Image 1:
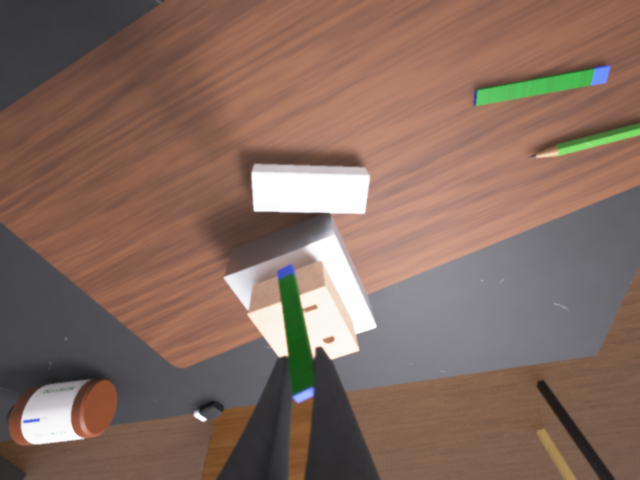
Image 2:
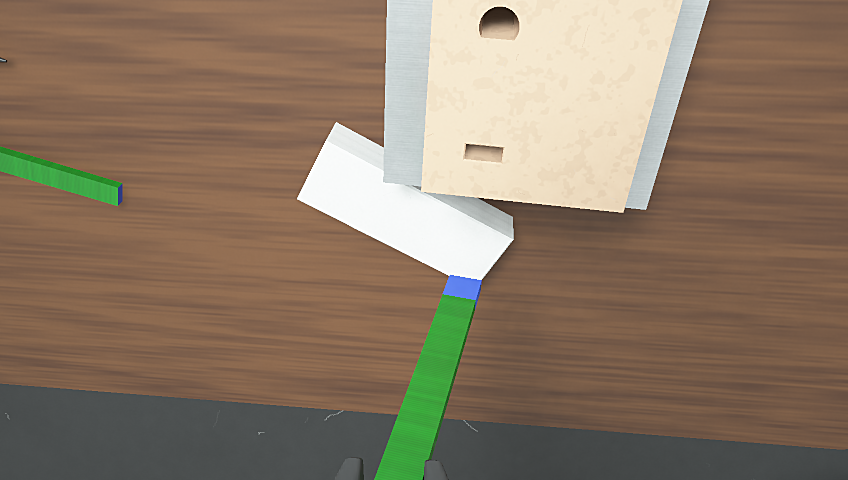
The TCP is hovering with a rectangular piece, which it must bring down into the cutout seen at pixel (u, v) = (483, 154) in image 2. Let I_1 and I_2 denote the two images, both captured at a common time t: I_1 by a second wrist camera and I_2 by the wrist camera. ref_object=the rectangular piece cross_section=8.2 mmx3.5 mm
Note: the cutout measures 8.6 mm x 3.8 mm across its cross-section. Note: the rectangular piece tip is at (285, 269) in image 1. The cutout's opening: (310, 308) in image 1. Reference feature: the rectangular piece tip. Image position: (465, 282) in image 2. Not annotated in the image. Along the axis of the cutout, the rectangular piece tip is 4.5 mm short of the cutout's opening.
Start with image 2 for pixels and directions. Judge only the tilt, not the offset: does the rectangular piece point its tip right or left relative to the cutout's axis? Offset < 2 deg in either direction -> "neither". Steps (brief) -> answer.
Tip at (465, 282)
50 mm back along its center line: (413, 440)
If it were straight, that would be at (450, 445)
The difference has a component of 38.0 px left
At about 5.28 px/mm, that's 38.0 / 5.28 = 7.2 mm
Its rear end leans asin(7.2 / 50) = 8° that way, so its tip points right
Answer: right
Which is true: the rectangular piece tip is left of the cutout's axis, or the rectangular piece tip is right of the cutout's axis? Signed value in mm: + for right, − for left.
-1.9
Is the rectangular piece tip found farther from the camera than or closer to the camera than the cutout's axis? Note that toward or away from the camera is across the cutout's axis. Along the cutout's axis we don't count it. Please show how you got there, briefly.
Image 2: tip at (465, 282), cutout at (483, 154)
Image 1: tip at (285, 269), cutout at (310, 308)
Let g be the gap along the axis, d the offset away from image 2's camera, and s the offset to the right in image 2
s ≈ -1.9 mm
In image 2 it looks 32.5 mm out along the axis: 0.44 g + 0.9 d + 0.01 s = 32.5
In image 1 it looks -20.0 mm out along the axis: 0.69 g - 0.66 d + 0.28 s = -20.0
Solving: g = 4.3 mm, d = 34.0 mm
Answer: farther
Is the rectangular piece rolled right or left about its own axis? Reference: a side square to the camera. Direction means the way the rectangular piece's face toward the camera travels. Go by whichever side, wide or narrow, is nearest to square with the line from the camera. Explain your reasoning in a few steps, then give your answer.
Across its tip, its midline runs from (449, 279) to (481, 285)
Square to the camera, that would run from (449, 277) to (480, 287)
So it's rolled about 11° left
Answer: left
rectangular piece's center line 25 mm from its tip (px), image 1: (290, 300)
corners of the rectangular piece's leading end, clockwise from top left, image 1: (276, 270), (291, 263), (294, 268), (280, 275)
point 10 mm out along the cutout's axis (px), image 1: (311, 321)
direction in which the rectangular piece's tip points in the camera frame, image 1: [-0.18, -0.46, 0.87]
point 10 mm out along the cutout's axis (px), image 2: (482, 174)
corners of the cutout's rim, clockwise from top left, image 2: (465, 144), (503, 148), (501, 163), (464, 159)
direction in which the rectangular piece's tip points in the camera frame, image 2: [0.25, -0.55, 0.79]
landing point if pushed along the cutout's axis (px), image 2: (466, 272)
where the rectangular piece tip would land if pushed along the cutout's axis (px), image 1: (285, 264)
